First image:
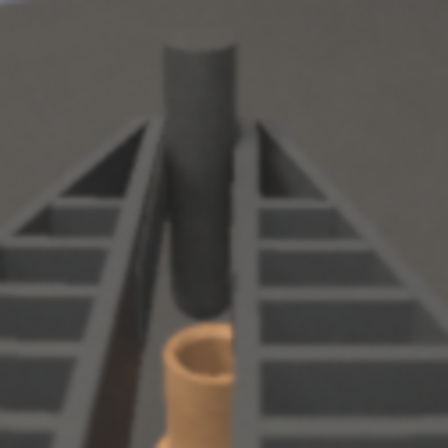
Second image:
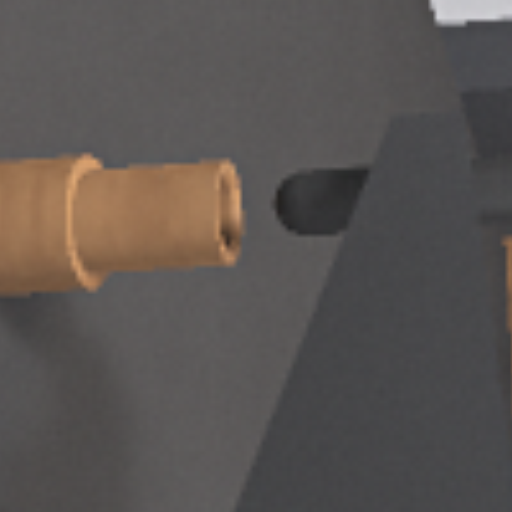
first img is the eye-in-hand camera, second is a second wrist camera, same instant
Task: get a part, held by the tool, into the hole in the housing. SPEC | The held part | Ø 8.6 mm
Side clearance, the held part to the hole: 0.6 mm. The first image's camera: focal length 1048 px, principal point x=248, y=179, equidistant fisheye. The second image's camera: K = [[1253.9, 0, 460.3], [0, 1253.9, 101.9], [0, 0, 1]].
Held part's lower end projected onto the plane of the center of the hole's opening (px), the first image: x=204, y=355
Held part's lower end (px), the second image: x=275, y=205
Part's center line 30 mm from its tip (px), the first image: x=200, y=105
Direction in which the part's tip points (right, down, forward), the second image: [-1.00, 0.07, 0.07]
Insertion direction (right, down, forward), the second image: [-1.00, 0.07, 0.07]
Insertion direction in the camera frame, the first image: [-0.01, 0.90, 0.44]
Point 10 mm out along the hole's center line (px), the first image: x=214, y=291
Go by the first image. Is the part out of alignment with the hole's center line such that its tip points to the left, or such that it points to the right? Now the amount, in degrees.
0.0°
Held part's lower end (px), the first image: x=203, y=315
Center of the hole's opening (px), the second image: x=229, y=212
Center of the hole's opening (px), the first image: x=215, y=352
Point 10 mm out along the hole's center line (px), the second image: x=303, y=207
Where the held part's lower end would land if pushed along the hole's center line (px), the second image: x=226, y=208
